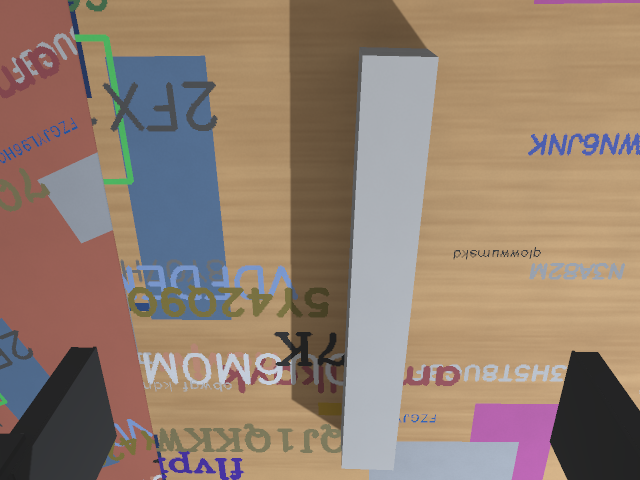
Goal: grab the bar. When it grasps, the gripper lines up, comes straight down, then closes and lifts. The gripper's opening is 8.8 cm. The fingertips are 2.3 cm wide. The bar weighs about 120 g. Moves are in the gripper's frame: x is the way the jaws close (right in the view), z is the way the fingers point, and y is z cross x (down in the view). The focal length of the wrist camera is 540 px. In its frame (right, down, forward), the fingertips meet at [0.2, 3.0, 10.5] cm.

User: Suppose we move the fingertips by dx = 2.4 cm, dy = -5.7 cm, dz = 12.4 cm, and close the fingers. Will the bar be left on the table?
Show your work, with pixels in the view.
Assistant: Open fingertips: [276, 29] and [525, 28]
Their height above the table: 1.6 cm
Way in: clear.
The fingers overlap it by 1.0 cm from their tips.
Width at the pads: 2.5 cm
Once gripped, the pads press on it head-on.
Weight: about 120 g
Center of mass: [378, 286], 9.9 cm horizontally from the middle of where it's gripped
The pads can hold that.
Answer: No

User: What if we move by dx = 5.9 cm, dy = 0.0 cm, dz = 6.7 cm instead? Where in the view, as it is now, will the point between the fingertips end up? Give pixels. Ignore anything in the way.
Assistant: [526, 244]

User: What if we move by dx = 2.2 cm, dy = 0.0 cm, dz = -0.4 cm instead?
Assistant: [449, 411]

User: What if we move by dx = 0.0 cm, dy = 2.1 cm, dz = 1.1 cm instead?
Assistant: [331, 433]

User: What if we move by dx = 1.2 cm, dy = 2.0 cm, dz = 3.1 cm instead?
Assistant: [376, 371]
